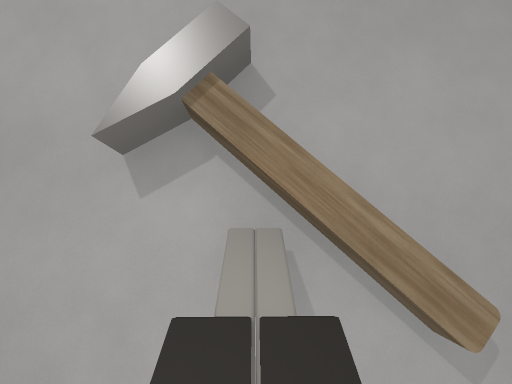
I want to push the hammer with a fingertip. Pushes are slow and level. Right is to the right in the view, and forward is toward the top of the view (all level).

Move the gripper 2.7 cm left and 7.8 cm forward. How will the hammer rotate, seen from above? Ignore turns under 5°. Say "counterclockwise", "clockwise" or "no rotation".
counterclockwise

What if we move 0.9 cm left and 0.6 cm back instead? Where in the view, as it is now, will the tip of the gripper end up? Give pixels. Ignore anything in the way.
(235, 249)

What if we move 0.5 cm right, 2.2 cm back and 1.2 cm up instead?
(267, 295)
